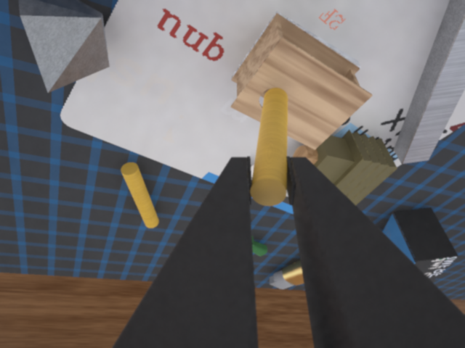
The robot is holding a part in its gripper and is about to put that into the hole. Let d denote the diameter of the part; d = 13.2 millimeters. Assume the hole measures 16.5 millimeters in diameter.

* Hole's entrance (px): (273, 100)
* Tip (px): (275, 98)
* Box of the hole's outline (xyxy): [259, 88, 287, 111]
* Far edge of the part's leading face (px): (277, 109)
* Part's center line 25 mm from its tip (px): (274, 120)
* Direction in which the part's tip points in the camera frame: [0.13, -0.59, 0.79]
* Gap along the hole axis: 7.1 mm
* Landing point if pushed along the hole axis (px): (274, 91)
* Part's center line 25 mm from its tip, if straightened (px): (279, 127)
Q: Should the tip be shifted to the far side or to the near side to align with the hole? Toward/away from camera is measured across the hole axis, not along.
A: Far side
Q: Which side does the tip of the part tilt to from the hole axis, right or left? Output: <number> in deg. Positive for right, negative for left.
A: 5
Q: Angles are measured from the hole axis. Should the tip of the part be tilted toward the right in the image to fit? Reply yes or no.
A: no
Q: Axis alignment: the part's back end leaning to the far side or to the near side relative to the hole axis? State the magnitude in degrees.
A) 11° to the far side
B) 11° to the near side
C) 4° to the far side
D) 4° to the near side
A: B
